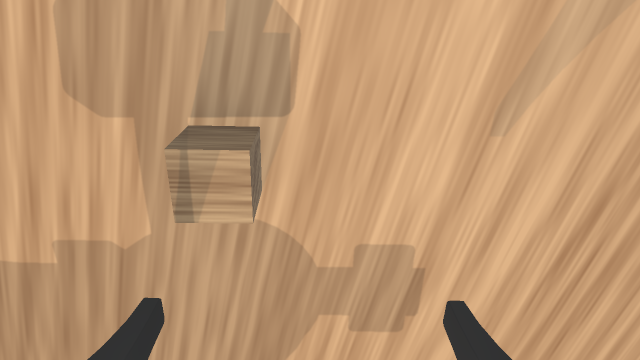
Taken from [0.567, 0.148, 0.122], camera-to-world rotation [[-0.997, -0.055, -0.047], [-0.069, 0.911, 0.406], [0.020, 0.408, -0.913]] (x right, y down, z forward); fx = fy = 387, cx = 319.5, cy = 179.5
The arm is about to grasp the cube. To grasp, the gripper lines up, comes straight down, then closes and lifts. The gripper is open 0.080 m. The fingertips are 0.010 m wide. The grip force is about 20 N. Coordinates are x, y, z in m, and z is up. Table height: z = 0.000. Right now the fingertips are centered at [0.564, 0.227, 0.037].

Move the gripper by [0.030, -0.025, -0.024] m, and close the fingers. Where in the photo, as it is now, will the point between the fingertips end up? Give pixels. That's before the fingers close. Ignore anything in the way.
[214, 187]

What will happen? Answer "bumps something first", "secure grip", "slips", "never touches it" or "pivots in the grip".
secure grip

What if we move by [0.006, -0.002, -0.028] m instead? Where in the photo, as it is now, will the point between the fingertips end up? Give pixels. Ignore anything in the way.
[288, 247]

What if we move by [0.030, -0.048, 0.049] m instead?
[57, 283]
